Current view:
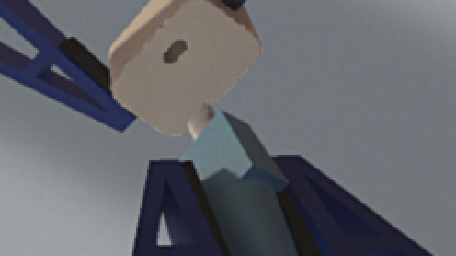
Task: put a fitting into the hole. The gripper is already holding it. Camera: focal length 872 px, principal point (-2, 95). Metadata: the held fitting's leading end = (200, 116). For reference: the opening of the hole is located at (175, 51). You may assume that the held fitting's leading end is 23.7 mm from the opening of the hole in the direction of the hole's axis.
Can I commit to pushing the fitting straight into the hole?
No. Tilt the fitting's back end 6° left and 6° to the near side, pivoting on its tip. Twist it 5° clockwise, as seen from its back end. Move the fitting 2 mm left and 1 mm to the near side. Then guide it straight in.

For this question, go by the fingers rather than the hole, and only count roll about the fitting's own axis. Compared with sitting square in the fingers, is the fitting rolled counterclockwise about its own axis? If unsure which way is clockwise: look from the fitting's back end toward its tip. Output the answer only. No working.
No
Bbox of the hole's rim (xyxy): [162, 39, 187, 63]
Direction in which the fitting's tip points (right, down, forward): [-0.04, -0.52, 0.85]
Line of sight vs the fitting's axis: 36°
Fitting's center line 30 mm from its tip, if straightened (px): (227, 227)
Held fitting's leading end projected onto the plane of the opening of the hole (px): (185, 54)
